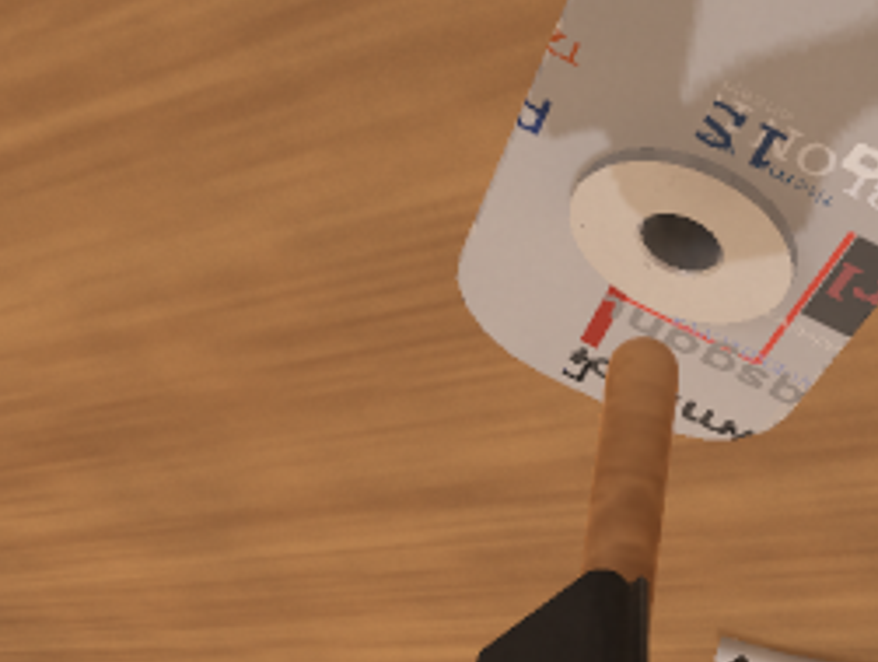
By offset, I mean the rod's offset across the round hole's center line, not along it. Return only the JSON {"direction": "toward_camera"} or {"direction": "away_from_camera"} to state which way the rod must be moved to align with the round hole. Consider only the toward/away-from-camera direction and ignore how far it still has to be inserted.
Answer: {"direction": "away_from_camera"}
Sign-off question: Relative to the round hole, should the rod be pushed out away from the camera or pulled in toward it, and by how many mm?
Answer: Out away from the camera, 1.1 mm
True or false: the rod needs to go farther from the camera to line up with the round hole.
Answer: True
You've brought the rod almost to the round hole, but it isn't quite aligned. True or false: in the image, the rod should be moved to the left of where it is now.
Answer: True
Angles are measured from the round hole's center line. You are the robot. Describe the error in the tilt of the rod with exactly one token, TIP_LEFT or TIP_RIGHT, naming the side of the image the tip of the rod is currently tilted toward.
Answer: TIP_LEFT
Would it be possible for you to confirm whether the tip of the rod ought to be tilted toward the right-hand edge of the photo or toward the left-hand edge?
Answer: It ought to be tilted toward the right-hand edge.
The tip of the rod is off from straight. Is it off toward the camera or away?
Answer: toward
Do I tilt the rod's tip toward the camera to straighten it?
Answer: No.
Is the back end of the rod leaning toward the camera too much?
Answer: No
